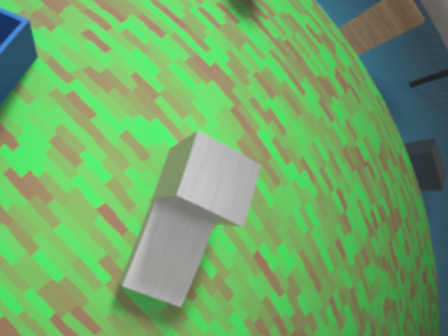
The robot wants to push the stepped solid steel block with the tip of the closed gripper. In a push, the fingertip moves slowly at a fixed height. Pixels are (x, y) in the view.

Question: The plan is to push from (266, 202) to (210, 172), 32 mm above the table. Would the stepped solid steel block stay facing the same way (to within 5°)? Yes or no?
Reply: No
